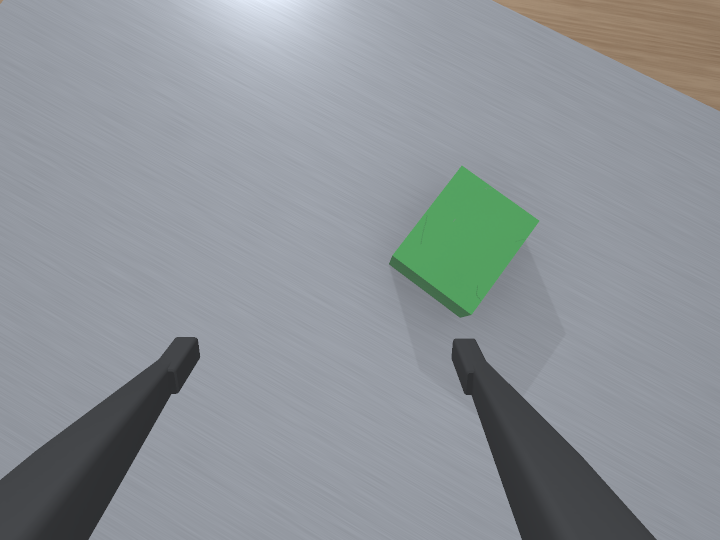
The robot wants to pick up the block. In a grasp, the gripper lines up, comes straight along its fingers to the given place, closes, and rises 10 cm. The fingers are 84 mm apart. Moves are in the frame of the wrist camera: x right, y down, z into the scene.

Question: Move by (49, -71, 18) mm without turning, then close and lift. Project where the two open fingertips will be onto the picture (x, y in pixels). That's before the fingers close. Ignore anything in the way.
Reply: (349, 148) and (574, 150)

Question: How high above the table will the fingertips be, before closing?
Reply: 38 mm

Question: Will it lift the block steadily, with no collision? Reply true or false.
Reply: false

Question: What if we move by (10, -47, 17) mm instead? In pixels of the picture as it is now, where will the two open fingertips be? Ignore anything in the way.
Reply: (241, 214) and (468, 215)

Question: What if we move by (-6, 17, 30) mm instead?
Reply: (210, 377) and (420, 378)

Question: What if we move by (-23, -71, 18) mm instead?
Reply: (156, 150) and (381, 152)

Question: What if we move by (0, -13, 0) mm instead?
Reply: (199, 308) and (451, 309)
